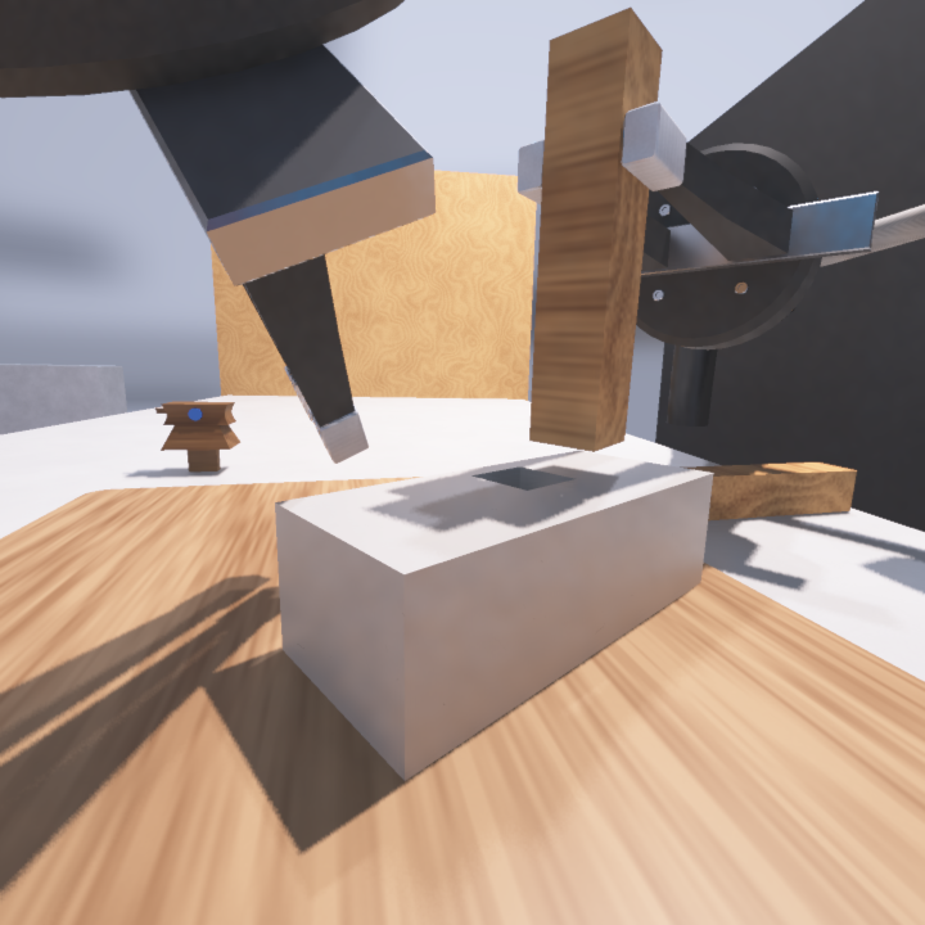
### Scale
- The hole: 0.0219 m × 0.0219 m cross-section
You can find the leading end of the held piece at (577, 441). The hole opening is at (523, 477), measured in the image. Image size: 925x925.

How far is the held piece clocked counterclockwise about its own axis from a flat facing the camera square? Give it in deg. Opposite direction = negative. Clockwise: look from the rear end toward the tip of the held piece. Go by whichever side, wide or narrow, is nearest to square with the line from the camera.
-27

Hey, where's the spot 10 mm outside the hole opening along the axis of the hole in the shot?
(524, 443)

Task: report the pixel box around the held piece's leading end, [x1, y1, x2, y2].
[528, 432, 624, 452]

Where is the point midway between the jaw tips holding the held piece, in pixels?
(580, 151)

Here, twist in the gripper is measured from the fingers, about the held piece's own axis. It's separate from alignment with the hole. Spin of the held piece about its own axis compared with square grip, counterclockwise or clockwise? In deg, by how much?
0°

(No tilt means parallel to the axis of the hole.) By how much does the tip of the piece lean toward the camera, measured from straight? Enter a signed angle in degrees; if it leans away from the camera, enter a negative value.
-3°

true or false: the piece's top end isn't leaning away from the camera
true

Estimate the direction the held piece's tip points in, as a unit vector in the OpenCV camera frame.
[-0.02, 0.97, 0.23]

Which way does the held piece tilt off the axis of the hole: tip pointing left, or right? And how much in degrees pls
1° left

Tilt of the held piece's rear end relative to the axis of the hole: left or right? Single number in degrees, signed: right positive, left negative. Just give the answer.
+1

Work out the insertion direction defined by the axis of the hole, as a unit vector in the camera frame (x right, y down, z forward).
[-0.02, 0.98, 0.18]

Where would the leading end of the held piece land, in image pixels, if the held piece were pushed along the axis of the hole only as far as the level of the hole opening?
(575, 473)

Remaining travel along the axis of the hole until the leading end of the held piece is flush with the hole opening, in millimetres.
10 mm

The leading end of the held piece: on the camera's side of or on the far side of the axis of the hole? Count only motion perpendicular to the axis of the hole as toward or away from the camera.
far side

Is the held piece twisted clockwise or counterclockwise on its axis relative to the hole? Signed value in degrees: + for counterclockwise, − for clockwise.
+8

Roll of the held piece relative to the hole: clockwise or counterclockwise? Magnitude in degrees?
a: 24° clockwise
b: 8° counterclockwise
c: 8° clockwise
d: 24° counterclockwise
b
